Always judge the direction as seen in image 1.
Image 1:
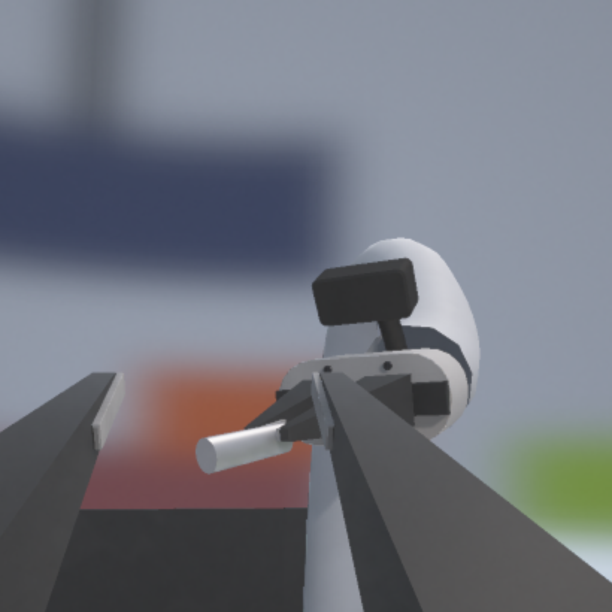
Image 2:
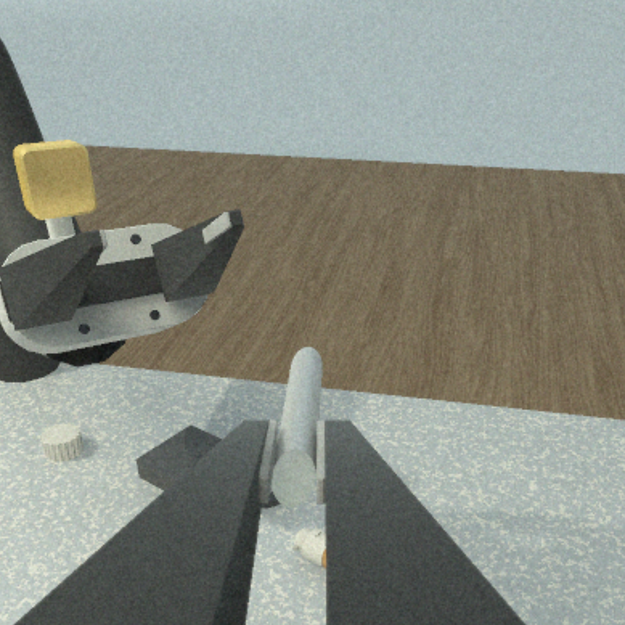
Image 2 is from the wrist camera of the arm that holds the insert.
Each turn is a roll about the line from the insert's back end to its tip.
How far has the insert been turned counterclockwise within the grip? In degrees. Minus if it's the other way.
9
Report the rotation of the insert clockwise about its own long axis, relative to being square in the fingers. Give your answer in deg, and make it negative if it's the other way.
-9
